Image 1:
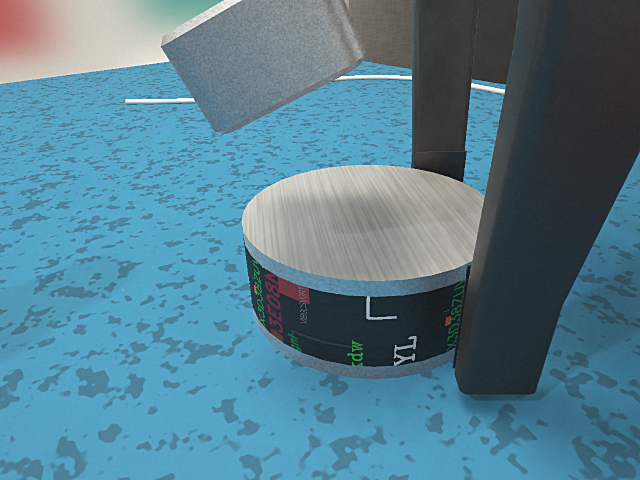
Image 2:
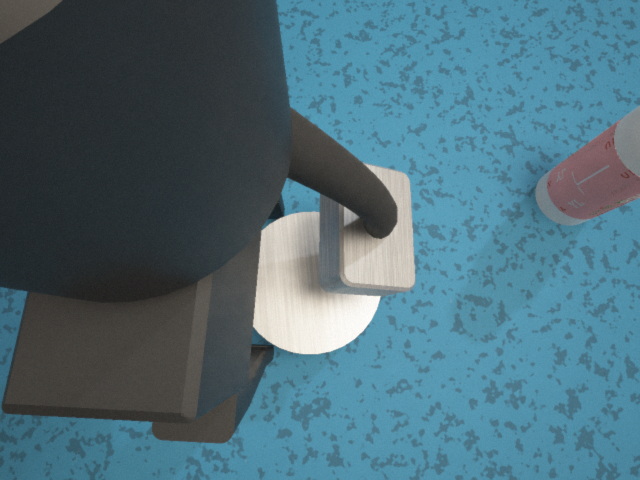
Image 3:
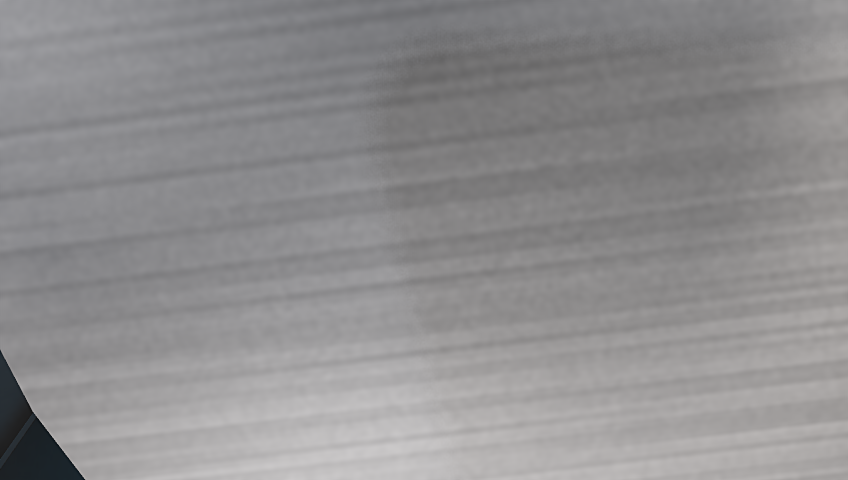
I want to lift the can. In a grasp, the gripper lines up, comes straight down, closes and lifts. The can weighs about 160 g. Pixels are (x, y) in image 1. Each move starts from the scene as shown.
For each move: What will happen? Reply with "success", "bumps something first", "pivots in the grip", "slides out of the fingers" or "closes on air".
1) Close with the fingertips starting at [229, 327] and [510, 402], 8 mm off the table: slides out of the fingers
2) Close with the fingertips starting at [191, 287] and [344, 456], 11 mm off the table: closes on air
